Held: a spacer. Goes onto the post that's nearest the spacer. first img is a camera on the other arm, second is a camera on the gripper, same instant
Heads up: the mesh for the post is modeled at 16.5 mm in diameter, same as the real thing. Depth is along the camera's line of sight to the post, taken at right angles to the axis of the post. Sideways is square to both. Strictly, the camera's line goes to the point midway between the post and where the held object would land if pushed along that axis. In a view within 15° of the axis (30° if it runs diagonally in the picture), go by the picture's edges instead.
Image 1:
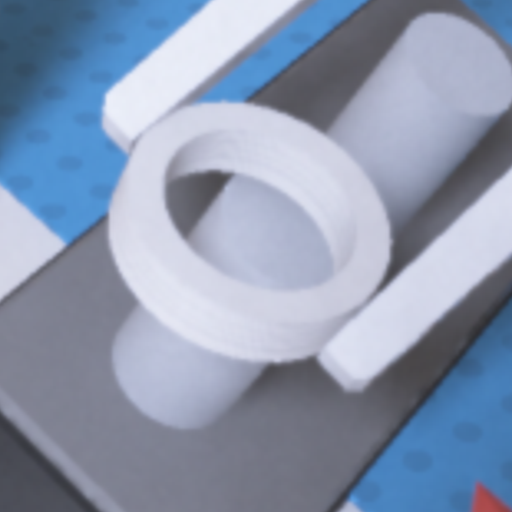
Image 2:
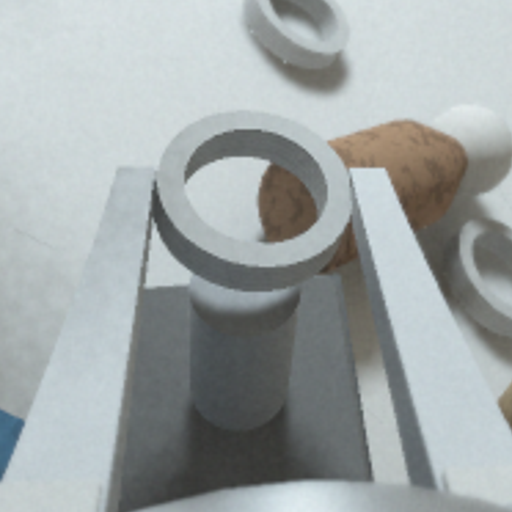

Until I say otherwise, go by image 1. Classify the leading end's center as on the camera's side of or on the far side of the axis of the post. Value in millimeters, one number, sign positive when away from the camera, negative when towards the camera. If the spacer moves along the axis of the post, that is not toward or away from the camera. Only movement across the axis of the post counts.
-10.8
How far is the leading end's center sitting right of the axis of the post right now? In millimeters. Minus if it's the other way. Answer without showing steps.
-2.6
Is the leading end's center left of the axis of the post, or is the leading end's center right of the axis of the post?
left
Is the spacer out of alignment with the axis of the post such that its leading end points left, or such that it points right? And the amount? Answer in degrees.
right, 7.4°
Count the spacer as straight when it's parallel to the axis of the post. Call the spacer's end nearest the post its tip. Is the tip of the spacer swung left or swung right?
It's swung right.
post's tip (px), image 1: [288, 225]
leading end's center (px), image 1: [239, 248]
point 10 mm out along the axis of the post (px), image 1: [329, 174]
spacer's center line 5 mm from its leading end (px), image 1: [255, 218]
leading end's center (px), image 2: [249, 211]
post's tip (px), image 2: [245, 287]
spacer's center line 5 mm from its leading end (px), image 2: [255, 191]
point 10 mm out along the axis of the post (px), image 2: [247, 249]
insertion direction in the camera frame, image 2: [-0.11, 0.68, 0.73]
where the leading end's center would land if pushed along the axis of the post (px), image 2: [248, 225]
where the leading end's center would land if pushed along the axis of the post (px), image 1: [225, 267]
